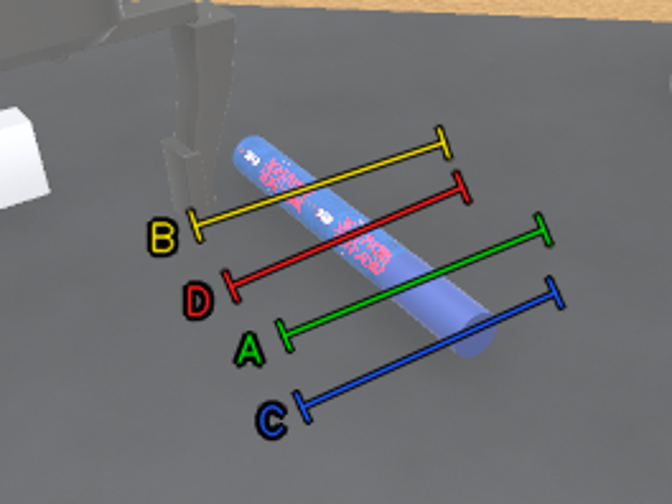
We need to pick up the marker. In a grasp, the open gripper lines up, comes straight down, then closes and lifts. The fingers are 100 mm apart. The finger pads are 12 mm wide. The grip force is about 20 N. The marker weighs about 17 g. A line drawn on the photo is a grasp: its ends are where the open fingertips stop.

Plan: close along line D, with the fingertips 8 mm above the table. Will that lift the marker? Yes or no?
Yes
